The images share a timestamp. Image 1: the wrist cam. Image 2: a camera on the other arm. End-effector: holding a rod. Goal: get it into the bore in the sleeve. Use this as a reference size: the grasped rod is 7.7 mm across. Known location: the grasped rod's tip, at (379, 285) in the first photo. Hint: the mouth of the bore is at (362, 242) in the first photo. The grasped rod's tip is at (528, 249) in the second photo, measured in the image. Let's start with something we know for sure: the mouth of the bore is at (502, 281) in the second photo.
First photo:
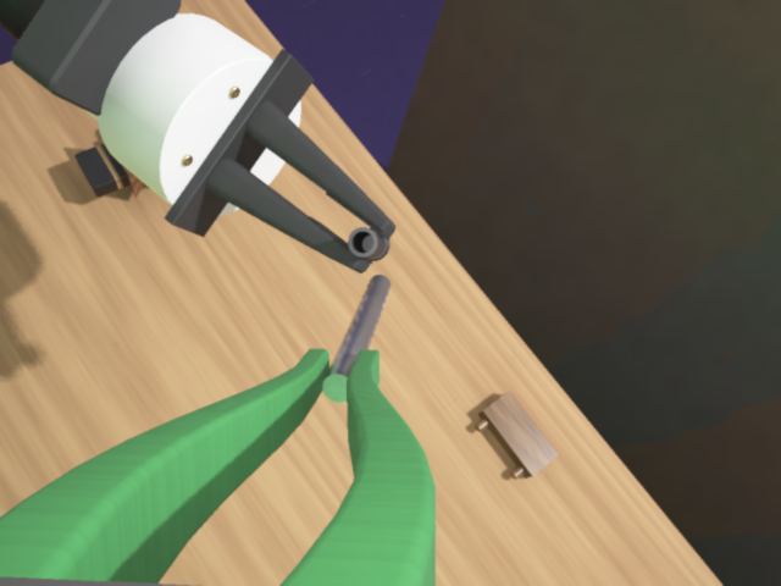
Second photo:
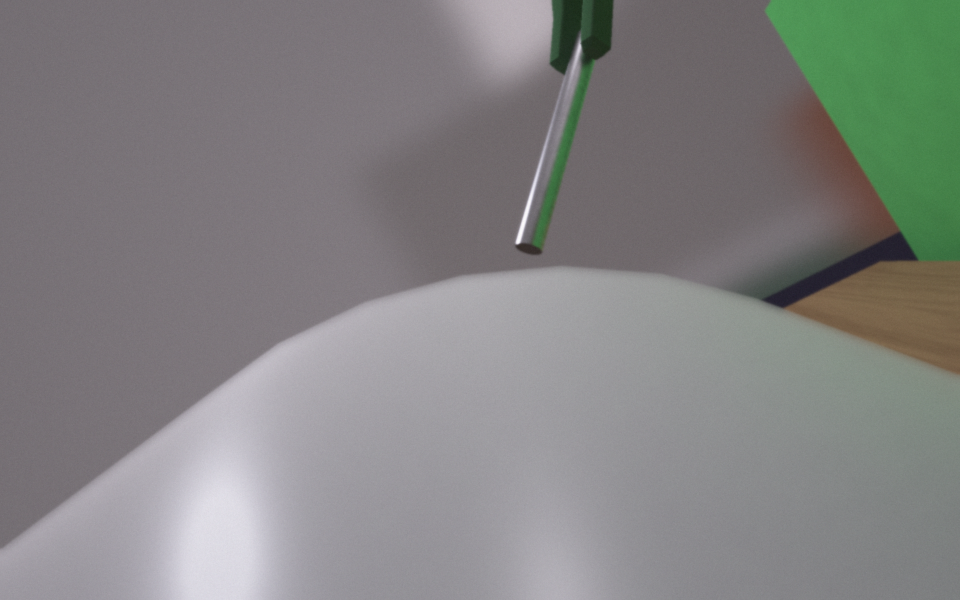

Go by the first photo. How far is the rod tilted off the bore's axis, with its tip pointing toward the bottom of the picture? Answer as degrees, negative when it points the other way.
-18

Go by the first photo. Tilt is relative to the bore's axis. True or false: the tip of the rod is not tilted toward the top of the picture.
False

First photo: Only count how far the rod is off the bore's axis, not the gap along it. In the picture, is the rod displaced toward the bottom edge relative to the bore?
Yes

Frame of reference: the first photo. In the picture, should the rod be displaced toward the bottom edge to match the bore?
No

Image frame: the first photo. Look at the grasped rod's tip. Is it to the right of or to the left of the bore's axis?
right

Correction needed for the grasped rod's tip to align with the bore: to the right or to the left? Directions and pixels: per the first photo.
left

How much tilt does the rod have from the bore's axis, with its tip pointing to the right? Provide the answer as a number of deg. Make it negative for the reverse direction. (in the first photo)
3

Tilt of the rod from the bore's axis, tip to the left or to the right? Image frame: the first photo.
right
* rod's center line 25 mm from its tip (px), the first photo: (368, 312)
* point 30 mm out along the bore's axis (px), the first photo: (351, 239)
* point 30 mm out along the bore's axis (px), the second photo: (502, 164)
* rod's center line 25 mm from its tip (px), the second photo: (550, 171)
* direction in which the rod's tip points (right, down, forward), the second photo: [-0.28, 0.93, -0.25]
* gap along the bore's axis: 11 mm
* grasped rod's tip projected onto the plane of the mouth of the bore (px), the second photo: (528, 290)
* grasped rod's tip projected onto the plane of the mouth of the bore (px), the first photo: (382, 284)
